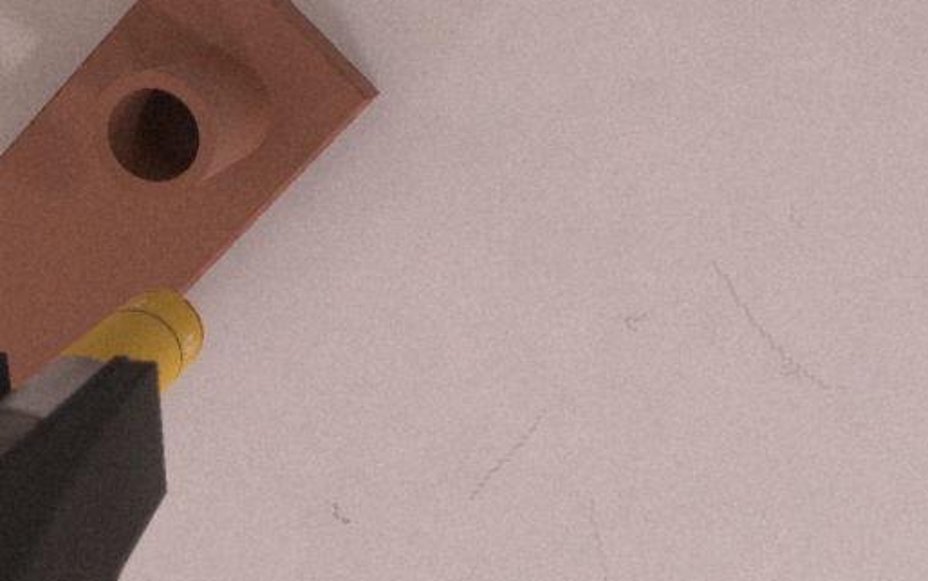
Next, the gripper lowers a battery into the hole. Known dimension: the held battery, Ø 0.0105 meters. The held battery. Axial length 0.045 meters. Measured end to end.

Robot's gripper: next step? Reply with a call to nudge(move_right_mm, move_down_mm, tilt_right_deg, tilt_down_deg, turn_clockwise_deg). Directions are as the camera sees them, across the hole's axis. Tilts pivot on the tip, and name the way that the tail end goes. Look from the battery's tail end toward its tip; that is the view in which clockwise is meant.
nudge(-0.3, -23.2, 0, 0, 0)
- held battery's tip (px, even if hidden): (162, 329)
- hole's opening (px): (153, 135)
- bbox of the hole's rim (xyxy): [107, 88, 199, 181]
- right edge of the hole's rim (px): (199, 135)
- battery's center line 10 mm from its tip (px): (137, 353)
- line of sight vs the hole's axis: 19 deg
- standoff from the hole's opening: 4.3 mm
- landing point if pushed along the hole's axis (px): (172, 320)
